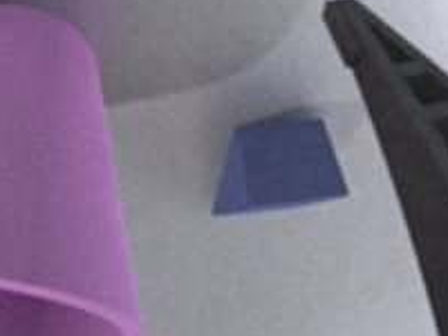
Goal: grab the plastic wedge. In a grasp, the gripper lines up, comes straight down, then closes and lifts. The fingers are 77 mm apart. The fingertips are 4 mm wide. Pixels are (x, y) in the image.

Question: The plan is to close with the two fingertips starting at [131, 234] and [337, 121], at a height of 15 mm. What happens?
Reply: It slips out as the fingers close.
